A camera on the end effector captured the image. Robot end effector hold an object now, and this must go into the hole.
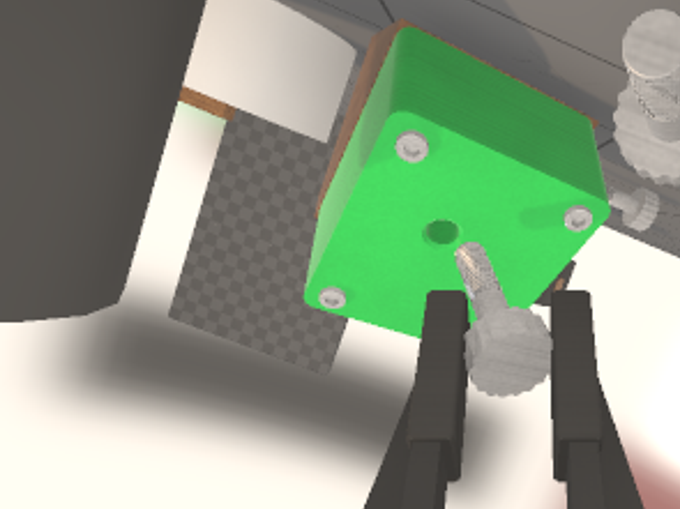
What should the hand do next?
Swing the object's back end 12.3° left and 8.8° away from the camera, pivoting on its leading end. Move the object 5 mm left and 2 mm away from the camera. Then push it straight in.
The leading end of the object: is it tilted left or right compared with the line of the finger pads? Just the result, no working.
Left
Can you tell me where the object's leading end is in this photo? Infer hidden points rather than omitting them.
(469, 253)
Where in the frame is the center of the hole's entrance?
(442, 235)
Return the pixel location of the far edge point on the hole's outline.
(443, 247)
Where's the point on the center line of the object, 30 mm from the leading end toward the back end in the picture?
(513, 362)
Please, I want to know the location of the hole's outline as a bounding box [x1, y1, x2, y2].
[426, 222, 459, 247]
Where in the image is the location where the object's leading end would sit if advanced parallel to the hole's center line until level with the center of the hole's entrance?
(468, 227)
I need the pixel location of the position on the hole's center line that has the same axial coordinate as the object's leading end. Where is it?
(442, 261)
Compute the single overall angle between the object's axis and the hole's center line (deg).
15.1°
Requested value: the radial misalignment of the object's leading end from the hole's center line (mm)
5 mm
